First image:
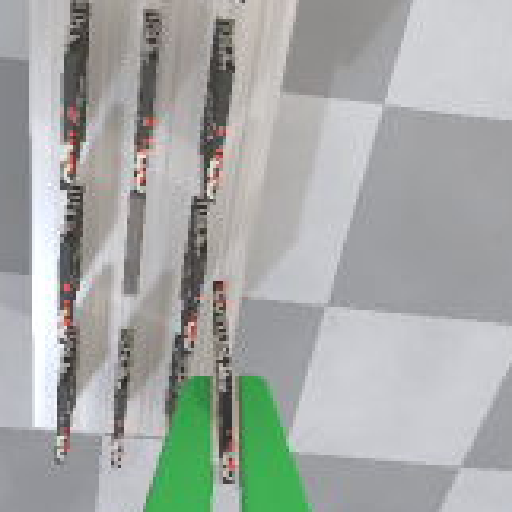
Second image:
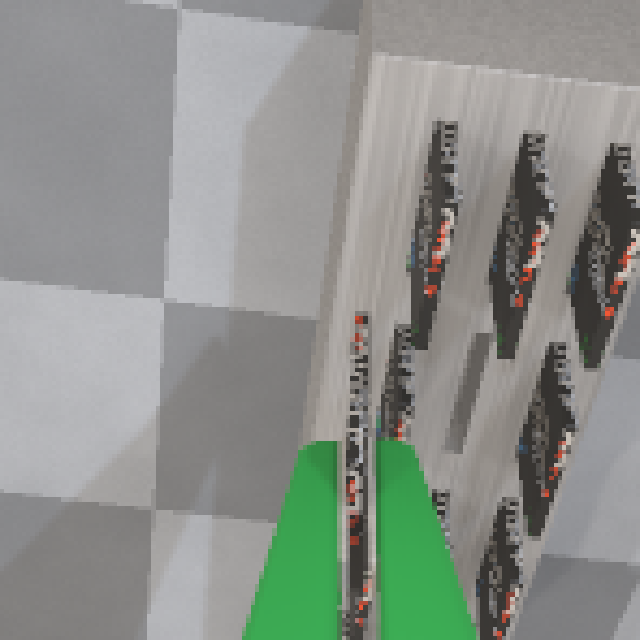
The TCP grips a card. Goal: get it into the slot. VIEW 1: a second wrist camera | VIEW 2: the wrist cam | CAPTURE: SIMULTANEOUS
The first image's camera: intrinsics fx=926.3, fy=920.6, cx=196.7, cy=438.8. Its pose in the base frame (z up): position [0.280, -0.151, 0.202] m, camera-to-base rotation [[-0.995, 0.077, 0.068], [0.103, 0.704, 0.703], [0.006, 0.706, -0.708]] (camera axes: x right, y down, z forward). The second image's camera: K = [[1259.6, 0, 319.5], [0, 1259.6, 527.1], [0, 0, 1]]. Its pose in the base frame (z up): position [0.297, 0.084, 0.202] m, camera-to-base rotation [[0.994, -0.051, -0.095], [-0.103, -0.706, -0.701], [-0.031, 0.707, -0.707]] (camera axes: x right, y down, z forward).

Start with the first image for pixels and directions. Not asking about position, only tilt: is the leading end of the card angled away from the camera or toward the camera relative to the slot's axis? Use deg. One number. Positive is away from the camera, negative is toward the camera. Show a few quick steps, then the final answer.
If it were straight, the card would be seen about 38° from end-on
It's seen about 38° from end-on
Its rear end leans 38 - 38 = 0°
=> 0
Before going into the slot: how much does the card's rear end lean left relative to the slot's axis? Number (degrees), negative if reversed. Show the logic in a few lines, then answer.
Leading end at x=218, y=329
30 mm back along its center line: x=226, y=432
If it were straight, that would be at x=222, y=432
The difference has a component of 3.9 px right
At about 5.53 px/mm, that's 3.9 / 5.53 = 0.7 mm
Its rear end leans asin(0.7 / 30) = 1° that way, so its leading end points left
=> -1
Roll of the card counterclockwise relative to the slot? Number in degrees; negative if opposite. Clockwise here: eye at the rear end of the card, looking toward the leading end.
9
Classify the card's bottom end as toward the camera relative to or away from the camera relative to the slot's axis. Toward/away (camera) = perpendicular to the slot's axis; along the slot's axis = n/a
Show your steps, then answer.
The first image: leading end at x=218, y=329, slot at x=133, y=245
The second image: leading end at x=363, y=378, slot at x=467, y=395
Let g be the gap along the axis, d the offset away from the first image's camera, and s the offset to the right in the first image
s ≈ 17.6 mm
In the first image it looks 15.3 mm out along the axis: 0.55 g + 0.83 d - 0.07 s = 15.3
In the second image it looks -4.0 mm out along the axis: 0.63 g - 0.76 d - 0.13 s = -4.0
Solving: g = 11.8 mm, d = 12.1 mm
=> away
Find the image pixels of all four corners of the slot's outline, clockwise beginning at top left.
x=130, y=189, x=146, y=191, x=137, y=296, x=122, y=294
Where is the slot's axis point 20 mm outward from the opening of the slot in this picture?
x=129, y=304
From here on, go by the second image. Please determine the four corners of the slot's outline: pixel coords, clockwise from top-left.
x=472, y=332, x=493, y=334, x=461, y=453, x=442, y=451
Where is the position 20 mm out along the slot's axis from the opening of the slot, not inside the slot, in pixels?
x=473, y=478
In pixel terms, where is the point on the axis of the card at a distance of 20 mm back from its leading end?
x=358, y=468
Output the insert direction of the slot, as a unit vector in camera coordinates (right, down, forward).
[0.03, -0.71, 0.71]
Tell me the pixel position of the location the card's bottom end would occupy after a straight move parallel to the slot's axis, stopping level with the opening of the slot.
x=363, y=331
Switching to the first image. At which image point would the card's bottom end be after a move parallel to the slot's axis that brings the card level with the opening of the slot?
x=217, y=295
